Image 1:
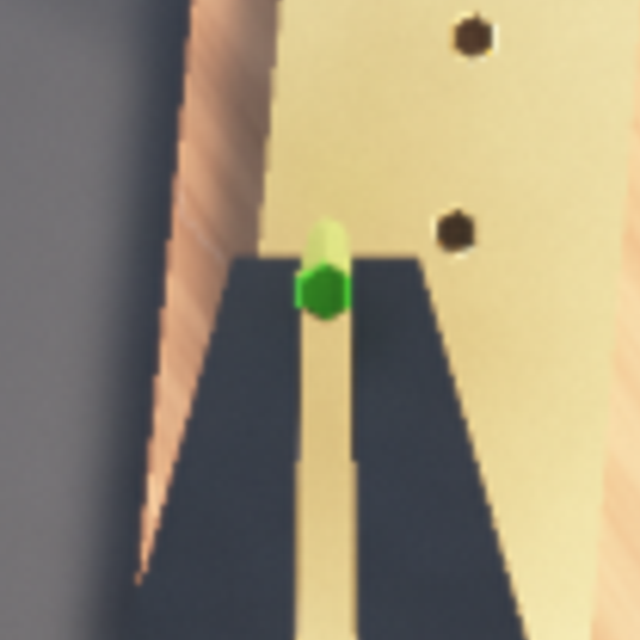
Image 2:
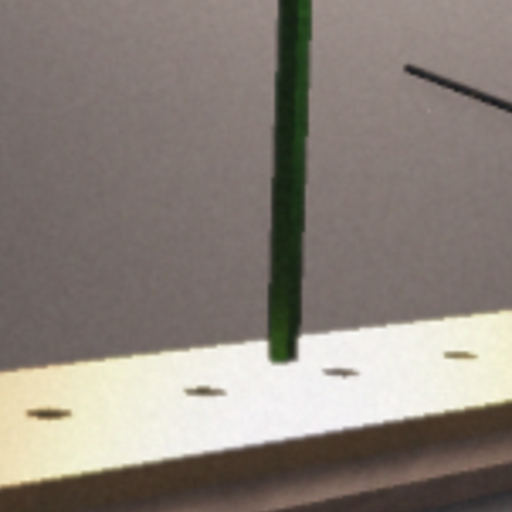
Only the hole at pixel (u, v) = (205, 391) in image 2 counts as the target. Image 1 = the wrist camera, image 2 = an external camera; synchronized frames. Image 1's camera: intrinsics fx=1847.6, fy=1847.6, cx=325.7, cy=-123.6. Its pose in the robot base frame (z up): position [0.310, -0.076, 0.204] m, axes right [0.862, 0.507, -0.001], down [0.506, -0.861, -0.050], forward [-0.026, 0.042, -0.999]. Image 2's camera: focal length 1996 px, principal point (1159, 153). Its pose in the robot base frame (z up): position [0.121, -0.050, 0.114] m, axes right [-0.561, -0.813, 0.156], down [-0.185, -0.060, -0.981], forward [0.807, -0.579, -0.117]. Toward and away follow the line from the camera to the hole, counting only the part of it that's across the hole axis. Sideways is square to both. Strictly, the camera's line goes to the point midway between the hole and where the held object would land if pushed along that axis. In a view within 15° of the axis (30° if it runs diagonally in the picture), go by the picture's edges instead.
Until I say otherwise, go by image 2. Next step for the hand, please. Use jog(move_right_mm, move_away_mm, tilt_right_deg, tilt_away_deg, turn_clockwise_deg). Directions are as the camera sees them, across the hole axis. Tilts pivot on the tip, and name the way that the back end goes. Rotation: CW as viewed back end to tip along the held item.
jog(-6.6, 8.0, 4, 4, 5)

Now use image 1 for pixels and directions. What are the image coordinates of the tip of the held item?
(327, 237)

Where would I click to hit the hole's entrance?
(456, 232)

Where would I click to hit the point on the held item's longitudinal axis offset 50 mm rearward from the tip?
(325, 290)

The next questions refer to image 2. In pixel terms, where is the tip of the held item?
(282, 361)

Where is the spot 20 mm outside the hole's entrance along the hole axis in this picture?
(225, 193)

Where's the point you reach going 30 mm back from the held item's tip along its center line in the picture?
(293, 54)

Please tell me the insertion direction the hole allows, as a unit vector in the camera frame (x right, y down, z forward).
[-0.16, 0.98, 0.12]

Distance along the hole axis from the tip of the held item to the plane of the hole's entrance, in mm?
5.7 mm

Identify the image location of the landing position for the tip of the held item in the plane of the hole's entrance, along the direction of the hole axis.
(276, 418)

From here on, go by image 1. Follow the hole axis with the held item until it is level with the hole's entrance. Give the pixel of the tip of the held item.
(327, 227)
